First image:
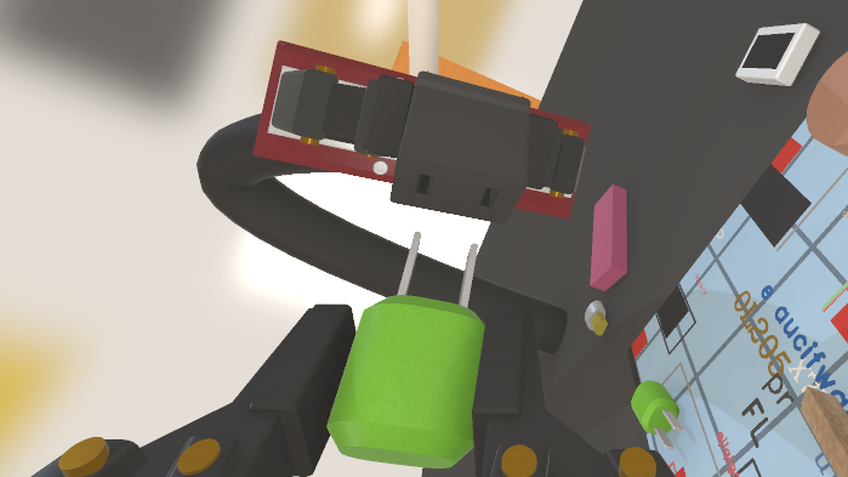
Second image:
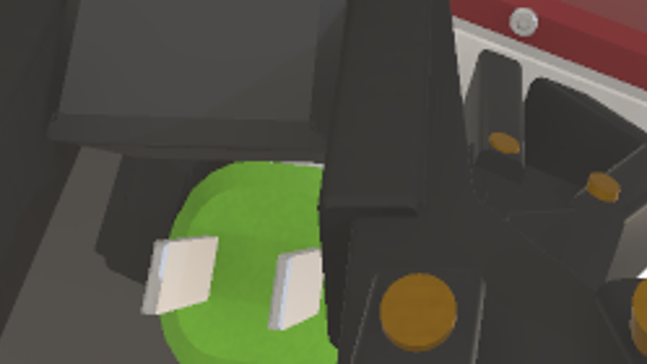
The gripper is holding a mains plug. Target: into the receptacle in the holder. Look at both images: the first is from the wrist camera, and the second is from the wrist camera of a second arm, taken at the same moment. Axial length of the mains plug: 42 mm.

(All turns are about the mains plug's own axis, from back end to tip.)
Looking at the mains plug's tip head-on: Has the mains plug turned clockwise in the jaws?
No

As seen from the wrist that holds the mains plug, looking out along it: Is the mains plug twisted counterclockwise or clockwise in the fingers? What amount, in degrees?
Clockwise, 15°

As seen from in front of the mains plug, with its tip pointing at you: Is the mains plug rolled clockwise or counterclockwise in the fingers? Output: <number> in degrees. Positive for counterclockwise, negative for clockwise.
15

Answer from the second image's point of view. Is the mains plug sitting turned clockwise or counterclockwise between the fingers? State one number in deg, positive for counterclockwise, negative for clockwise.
15
